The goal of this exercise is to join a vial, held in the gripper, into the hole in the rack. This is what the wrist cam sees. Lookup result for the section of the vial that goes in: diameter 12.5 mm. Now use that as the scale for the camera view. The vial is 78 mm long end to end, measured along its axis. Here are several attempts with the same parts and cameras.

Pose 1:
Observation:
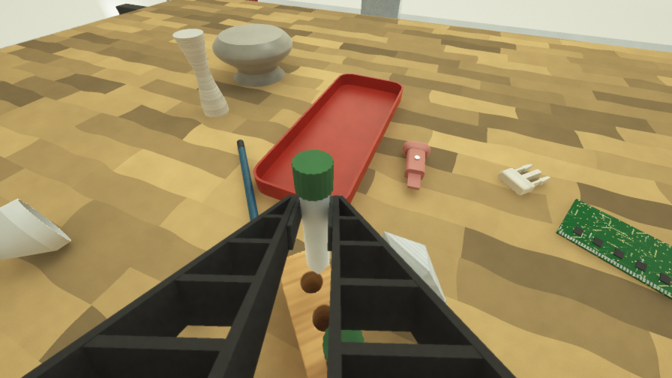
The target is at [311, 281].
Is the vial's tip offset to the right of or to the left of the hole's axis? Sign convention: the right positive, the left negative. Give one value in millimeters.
4.8
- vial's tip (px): [318, 271]
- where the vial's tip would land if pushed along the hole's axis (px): [319, 279]
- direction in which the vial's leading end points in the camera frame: [-0.01, 0.74, 0.67]

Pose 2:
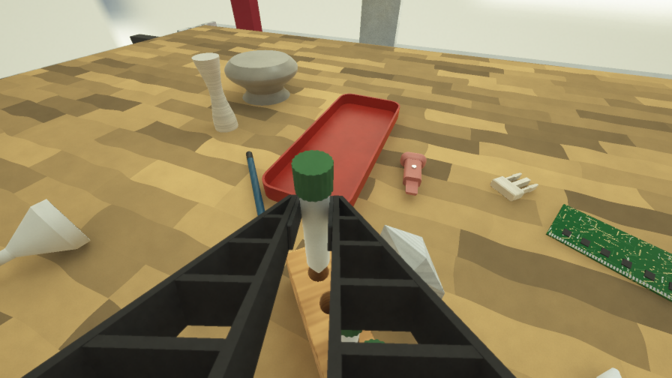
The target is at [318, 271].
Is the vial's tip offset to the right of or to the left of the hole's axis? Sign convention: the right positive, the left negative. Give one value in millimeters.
0.3
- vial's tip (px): [318, 270]
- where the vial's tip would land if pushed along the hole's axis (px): [319, 285]
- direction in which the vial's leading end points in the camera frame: [-0.01, 0.73, 0.68]

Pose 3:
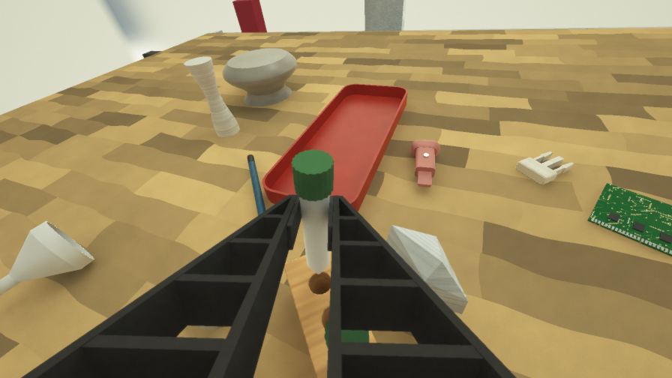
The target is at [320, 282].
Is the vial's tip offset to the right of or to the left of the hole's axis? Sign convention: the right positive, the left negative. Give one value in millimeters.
0.9
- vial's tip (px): [318, 271]
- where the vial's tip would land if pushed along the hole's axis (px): [320, 276]
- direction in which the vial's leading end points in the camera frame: [-0.01, 0.74, 0.67]

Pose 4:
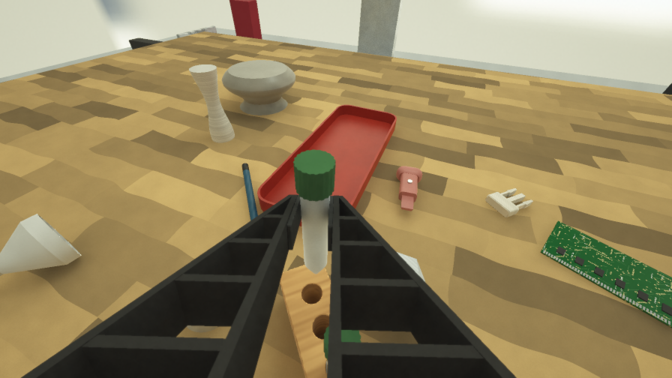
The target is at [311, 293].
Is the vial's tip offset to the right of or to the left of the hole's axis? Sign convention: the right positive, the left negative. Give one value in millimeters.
3.2
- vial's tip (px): [315, 271]
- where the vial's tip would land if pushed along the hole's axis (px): [316, 293]
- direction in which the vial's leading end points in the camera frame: [-0.04, 0.74, 0.67]

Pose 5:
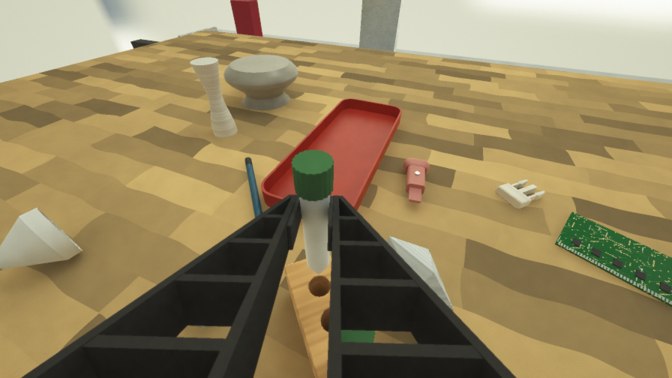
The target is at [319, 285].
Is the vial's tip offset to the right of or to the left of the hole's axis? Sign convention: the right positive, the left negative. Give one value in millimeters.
0.0
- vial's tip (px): [318, 271]
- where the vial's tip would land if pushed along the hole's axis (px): [319, 285]
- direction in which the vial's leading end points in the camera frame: [-0.01, 0.74, 0.67]

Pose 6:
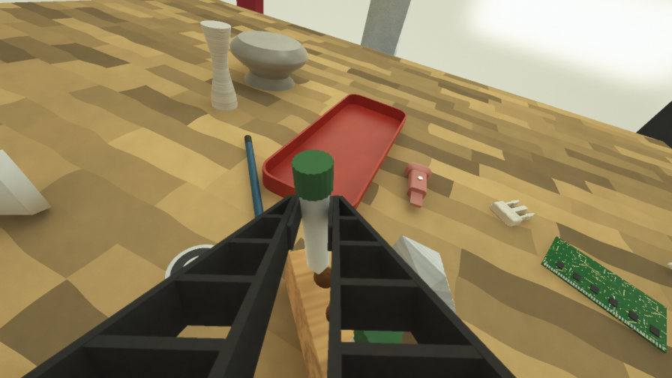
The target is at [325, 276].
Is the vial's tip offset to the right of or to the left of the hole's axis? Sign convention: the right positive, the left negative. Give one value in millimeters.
-4.4
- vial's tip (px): [318, 271]
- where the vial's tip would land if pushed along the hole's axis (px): [317, 275]
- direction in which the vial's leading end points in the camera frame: [-0.01, 0.74, 0.67]
